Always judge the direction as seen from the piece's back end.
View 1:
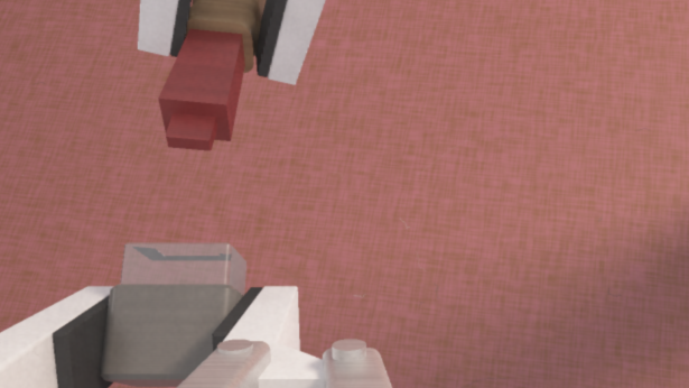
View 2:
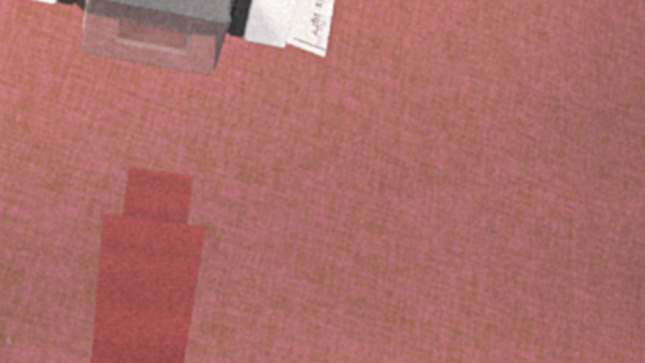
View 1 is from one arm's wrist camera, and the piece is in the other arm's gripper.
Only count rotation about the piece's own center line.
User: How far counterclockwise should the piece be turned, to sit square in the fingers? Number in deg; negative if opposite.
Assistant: +16
